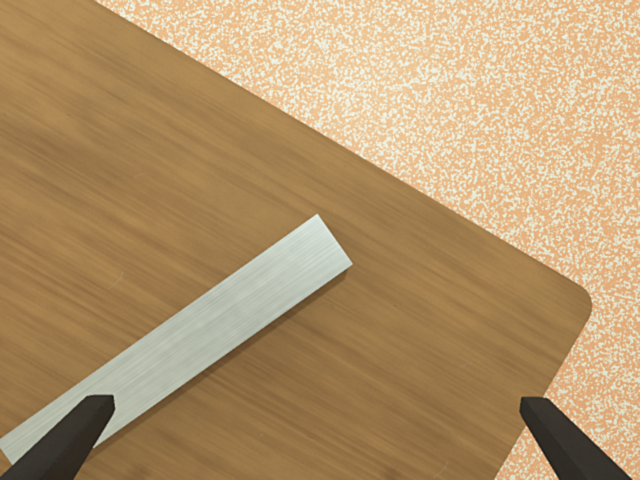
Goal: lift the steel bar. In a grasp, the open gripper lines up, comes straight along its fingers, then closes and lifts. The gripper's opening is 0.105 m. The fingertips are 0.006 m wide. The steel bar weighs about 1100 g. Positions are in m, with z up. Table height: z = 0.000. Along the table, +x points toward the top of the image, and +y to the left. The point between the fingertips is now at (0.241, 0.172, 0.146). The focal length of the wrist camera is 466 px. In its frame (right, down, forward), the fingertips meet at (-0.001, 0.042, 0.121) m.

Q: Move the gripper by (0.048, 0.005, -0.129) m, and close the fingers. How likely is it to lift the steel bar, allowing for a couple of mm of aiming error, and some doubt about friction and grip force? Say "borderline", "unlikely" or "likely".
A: unlikely

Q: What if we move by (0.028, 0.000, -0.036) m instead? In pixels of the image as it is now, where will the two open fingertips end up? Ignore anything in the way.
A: (161, 282) and (474, 284)

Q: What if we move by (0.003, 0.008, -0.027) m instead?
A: (126, 362) and (457, 363)

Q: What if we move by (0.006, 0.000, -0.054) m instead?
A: (177, 335) and (457, 337)

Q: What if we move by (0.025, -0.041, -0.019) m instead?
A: (278, 297) and (630, 299)

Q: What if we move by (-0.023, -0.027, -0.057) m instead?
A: (251, 408) and (526, 410)

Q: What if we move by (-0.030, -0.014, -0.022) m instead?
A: (191, 473) and (532, 475)

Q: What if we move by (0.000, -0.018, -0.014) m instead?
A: (197, 384) and (559, 386)
